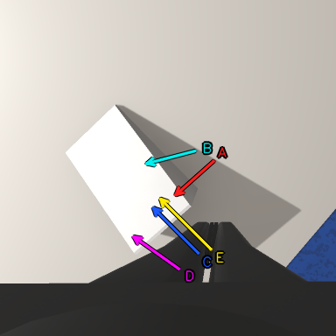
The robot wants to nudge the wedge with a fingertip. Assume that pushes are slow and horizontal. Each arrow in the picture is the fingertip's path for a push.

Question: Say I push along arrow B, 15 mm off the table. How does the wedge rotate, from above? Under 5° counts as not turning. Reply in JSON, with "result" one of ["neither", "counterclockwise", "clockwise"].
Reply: {"result": "counterclockwise"}
